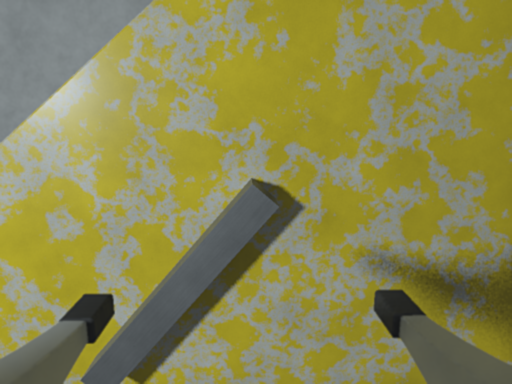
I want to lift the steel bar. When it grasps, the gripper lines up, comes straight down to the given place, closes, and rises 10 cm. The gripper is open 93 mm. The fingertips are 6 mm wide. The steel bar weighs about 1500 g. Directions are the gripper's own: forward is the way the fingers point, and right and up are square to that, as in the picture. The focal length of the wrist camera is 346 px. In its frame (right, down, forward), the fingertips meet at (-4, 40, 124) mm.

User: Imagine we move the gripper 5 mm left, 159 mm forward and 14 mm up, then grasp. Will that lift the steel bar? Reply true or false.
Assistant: false

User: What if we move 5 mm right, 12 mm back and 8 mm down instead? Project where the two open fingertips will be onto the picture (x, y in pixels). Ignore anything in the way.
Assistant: (119, 345) and (398, 340)

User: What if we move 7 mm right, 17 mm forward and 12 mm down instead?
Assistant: (148, 309) and (372, 305)
